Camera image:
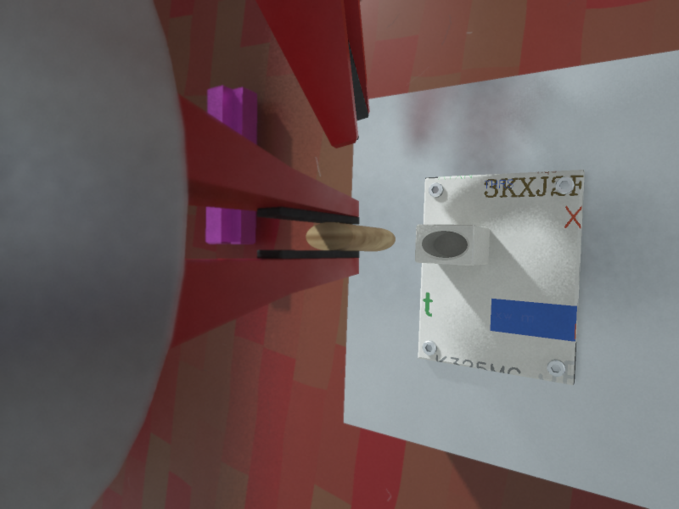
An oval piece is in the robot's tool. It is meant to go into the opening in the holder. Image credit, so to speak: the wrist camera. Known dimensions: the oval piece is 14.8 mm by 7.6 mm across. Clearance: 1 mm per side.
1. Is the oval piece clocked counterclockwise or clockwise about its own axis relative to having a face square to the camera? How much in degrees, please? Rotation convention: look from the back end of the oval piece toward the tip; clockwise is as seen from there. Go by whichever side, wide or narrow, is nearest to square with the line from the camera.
5° counterclockwise

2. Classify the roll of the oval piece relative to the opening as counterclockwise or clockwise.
Counterclockwise

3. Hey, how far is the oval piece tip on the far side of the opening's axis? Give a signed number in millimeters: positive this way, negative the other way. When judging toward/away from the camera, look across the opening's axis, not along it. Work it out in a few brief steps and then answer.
Tip at (374, 239), opening at (443, 244)
Gap along the axis ≈ 29.0 mm
Pushed straight in, it lands at (410, 241)
Its miss has a component of 32.9 px to the far side
Scale that way ≈ 2.62 px/mm
Offset = 32.9 / 2.62 = 12.6 mm
Answer: 12.6

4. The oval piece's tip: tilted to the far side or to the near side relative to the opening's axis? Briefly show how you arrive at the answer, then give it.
Tip at (374, 239)
20 mm back along its center line: (342, 237)
If it were straight, that would be at (340, 237)
The difference has a component of 1.9 px to the near side
At about 3.03 px/mm, that's 1.9 / 3.03 = 0.6 mm
Its back end leans asin(0.6 / 20) = 2° that way, so its tip points to the far side
Answer: Far side
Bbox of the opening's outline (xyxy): [421, 230, 466, 257]
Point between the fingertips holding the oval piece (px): (349, 237)
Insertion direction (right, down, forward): [0.54, 0.00, 0.84]
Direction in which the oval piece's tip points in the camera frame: [0.51, 0.01, 0.86]
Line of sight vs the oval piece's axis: 26°
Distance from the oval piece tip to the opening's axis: 12.6 mm
